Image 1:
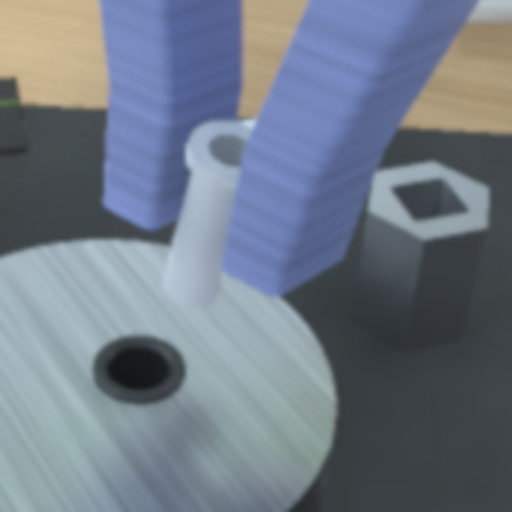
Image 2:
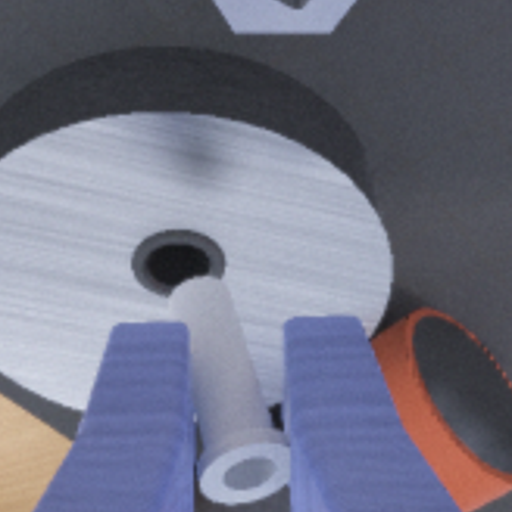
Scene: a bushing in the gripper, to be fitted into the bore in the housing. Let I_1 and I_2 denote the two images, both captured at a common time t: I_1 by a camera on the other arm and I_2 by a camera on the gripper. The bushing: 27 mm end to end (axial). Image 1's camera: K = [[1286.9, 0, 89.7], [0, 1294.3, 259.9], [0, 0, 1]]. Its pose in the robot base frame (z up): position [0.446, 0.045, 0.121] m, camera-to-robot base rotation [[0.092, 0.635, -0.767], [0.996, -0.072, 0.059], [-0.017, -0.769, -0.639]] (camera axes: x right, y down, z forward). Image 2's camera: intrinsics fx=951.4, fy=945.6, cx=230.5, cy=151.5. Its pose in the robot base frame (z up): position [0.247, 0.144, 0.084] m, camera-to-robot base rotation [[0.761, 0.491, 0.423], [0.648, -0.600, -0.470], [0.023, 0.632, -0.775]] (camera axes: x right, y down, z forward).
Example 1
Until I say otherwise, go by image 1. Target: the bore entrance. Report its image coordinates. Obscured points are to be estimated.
(139,364)
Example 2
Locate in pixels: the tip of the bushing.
(190,286)
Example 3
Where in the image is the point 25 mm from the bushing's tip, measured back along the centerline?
(228,161)
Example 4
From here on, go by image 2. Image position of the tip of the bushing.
(199,299)
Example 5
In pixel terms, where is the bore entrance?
(178,268)
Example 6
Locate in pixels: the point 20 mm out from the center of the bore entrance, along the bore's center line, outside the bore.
(175,378)
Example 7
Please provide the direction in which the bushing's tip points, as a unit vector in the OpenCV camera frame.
[-0.23, -0.61, 0.76]
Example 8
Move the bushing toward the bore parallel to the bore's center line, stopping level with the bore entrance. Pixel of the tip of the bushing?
(199,233)
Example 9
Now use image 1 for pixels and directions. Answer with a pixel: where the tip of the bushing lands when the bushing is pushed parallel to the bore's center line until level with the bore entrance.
(187,350)
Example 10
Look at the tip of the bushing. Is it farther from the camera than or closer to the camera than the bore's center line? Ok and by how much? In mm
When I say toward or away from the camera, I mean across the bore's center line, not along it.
farther, 3.4 mm
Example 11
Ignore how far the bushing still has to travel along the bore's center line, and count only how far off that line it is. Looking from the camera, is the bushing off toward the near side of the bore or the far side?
Far side
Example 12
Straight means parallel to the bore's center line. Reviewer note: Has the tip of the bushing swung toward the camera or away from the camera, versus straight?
The tip has swung 8° away from the camera.
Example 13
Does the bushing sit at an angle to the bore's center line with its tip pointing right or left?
left
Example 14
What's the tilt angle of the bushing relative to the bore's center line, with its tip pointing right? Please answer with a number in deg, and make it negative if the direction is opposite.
-9
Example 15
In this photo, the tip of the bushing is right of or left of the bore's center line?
right
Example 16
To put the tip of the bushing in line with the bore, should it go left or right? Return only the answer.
left
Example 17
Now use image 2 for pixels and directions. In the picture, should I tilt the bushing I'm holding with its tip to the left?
No
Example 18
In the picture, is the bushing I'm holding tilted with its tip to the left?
Yes
